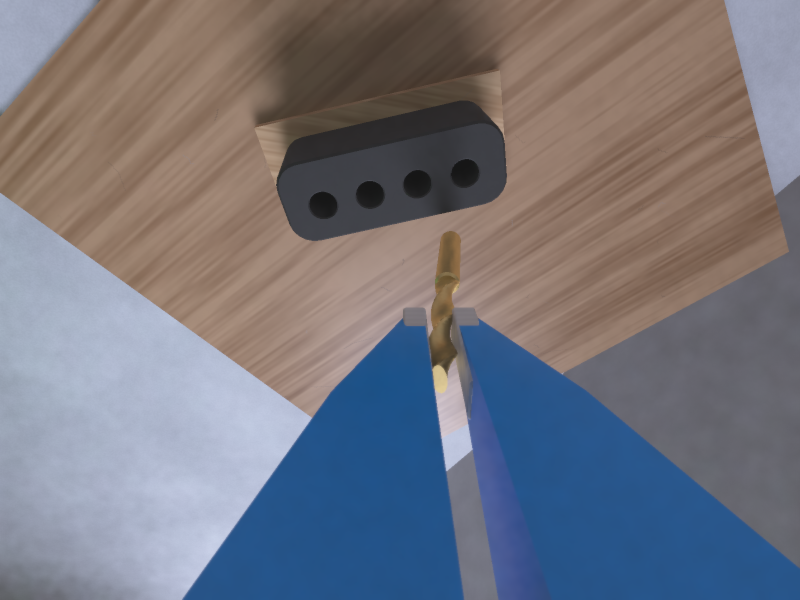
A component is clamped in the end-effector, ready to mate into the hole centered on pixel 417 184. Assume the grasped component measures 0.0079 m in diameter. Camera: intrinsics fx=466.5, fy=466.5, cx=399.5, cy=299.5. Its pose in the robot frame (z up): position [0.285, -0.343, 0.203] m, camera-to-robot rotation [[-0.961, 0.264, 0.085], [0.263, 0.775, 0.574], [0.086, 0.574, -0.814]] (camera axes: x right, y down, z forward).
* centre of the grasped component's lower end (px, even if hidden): (450, 240)
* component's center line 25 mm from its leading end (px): (448, 265)
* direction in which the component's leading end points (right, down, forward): [0.12, -0.46, 0.88]
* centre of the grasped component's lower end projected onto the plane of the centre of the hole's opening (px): (449, 237)
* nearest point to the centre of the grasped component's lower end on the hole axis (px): (418, 186)
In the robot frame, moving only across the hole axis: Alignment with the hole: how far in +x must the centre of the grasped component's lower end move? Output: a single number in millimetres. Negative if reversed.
6.9
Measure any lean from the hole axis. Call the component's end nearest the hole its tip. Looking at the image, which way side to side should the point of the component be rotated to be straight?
Left
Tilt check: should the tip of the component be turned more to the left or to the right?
left
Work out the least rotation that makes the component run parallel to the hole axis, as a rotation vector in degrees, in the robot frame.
[-10, -10, 0]
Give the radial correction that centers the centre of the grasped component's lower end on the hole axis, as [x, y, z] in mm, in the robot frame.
[6.9, -24.9, 0.0]
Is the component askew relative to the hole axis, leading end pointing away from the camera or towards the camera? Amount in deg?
11 degrees away
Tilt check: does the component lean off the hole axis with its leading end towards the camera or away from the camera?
away
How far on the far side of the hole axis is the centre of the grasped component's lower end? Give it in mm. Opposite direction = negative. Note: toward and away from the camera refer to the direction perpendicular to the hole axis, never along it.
25.4
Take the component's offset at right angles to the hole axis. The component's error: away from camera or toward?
Away from the camera.
